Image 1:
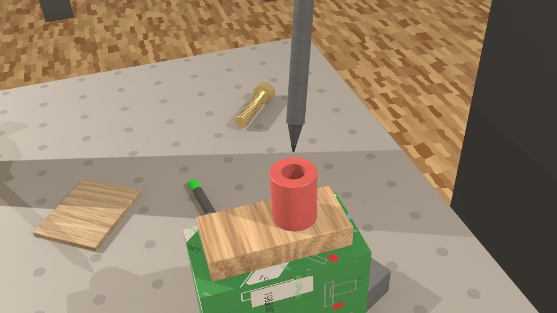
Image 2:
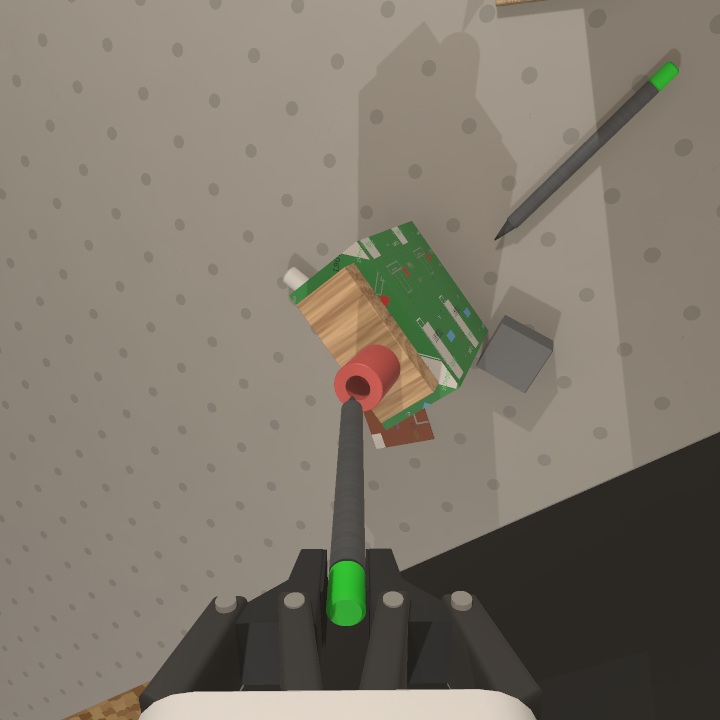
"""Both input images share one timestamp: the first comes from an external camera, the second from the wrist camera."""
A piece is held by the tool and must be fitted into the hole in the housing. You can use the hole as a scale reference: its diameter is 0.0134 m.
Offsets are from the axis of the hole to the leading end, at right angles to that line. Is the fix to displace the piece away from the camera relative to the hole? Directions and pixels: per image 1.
No
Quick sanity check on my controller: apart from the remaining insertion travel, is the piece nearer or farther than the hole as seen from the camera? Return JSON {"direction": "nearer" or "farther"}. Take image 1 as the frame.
{"direction": "farther"}
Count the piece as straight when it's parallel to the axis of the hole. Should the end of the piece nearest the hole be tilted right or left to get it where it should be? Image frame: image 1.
right
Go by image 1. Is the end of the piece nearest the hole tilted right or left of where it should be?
left
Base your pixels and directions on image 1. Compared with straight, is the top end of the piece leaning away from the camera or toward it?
Away
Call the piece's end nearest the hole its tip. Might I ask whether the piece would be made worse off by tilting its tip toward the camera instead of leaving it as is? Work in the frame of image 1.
Yes
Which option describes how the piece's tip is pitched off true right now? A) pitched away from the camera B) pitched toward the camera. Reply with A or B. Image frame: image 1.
B
